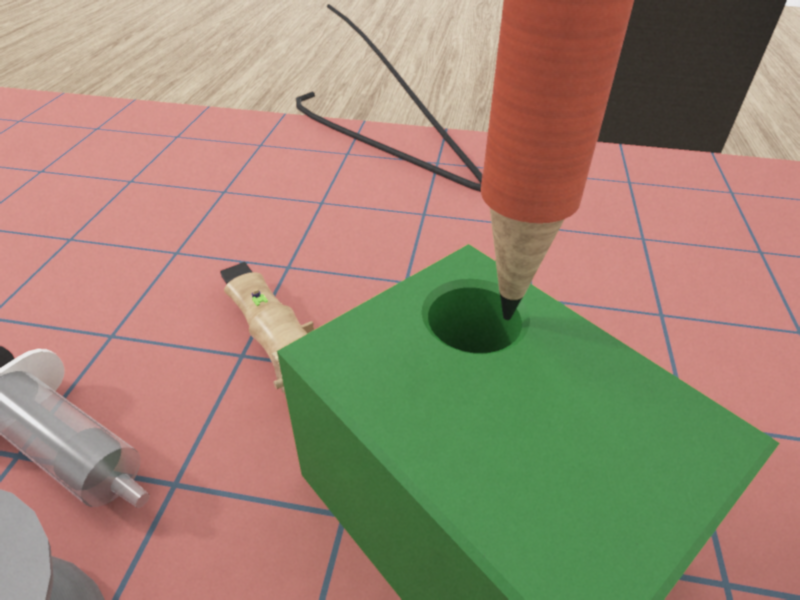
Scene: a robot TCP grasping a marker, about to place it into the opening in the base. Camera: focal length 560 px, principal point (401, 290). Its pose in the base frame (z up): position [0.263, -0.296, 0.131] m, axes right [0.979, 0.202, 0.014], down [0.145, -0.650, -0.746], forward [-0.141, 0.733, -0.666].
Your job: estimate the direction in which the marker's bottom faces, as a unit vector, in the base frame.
[0.01, 0.01, -1.00]
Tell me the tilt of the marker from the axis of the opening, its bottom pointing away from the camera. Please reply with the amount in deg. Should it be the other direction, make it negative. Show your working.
Bottom at (507, 317)
50 mm back along its center line: (545, 112)
If it were straight, that would be at (547, 111)
The difference has a component of 1.0 px closer to the camera
At about 2.4 px/mm, that's 1.0 / 2.4 = 0.4 mm
Its top leans asin(0.4 / 50) = 0° that way
=> 0
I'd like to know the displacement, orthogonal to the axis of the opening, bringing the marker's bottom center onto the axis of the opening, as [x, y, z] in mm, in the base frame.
[-7.3, -0.2, 0.0]
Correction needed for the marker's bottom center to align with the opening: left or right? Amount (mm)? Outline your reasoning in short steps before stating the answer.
Bottom at (507, 317), opening at (475, 313)
Gap along the axis ≈ 0.2 mm
Pushed straight in, it lands at (507, 317)
Its miss has a component of 31.8 px right
Scale that way ≈ 4.34 px/mm
Offset = 31.8 / 4.34 = 7.3 mm
=> 7.3 mm left
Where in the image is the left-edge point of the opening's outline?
(429, 305)
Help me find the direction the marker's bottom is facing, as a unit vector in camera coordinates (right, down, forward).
[-0.01, 0.74, 0.67]
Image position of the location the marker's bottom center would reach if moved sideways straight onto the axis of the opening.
(475, 313)
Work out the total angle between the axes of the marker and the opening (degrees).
1
